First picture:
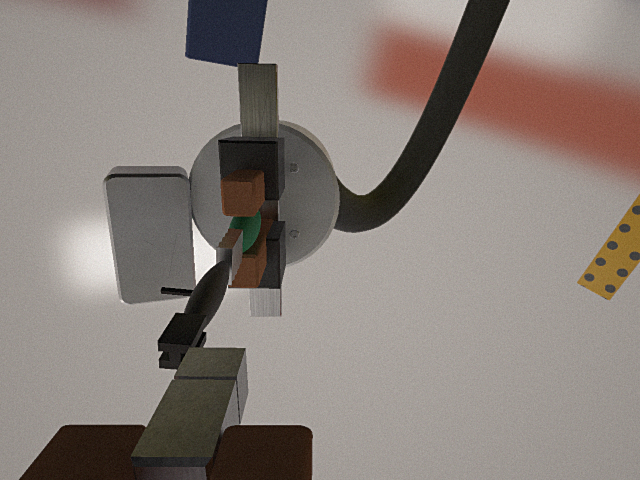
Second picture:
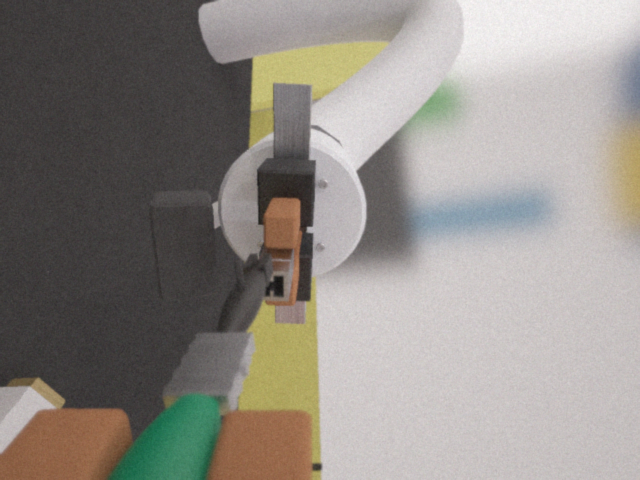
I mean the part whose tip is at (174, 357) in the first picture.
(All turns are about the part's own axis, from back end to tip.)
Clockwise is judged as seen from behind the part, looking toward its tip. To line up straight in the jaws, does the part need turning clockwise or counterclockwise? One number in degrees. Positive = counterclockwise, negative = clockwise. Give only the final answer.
-5
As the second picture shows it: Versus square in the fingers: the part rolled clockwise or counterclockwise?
Counterclockwise
